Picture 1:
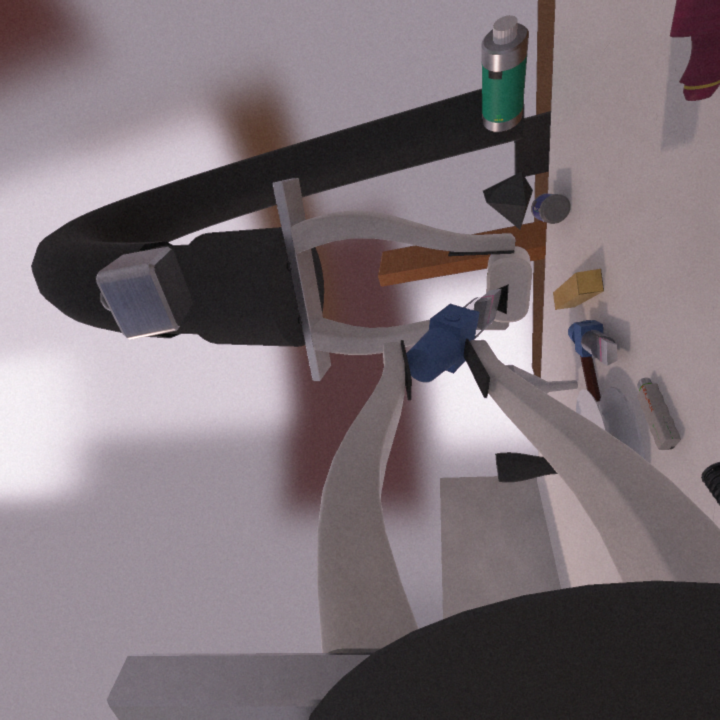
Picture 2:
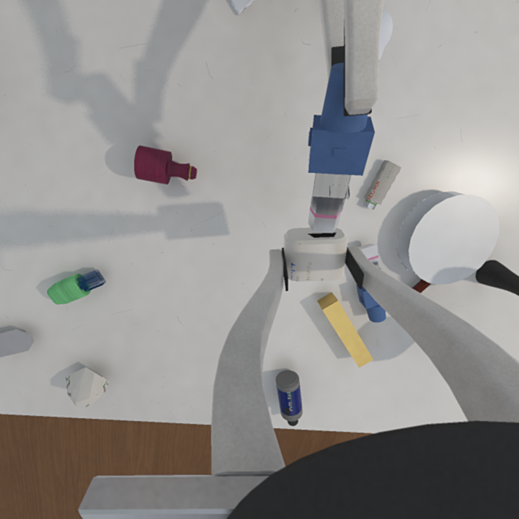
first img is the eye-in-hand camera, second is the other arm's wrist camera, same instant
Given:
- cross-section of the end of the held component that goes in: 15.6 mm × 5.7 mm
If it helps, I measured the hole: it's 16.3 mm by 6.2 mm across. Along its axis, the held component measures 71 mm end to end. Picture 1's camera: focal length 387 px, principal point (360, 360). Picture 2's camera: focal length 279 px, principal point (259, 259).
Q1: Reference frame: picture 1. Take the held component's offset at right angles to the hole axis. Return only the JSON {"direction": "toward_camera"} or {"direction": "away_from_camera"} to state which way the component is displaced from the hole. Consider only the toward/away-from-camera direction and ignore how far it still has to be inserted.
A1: {"direction": "toward_camera"}

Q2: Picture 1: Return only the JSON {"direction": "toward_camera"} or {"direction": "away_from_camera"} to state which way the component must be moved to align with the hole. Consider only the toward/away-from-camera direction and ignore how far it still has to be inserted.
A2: {"direction": "away_from_camera"}

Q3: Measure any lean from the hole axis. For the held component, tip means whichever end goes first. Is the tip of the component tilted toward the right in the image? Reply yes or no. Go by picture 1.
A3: yes

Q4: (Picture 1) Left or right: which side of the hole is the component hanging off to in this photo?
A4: left

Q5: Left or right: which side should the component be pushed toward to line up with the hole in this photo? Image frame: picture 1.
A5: right

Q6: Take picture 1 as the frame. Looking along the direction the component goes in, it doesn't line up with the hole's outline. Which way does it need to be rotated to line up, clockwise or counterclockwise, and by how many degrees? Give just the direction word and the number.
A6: counterclockwise 9

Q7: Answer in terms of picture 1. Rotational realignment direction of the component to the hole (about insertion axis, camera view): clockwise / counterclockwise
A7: counterclockwise
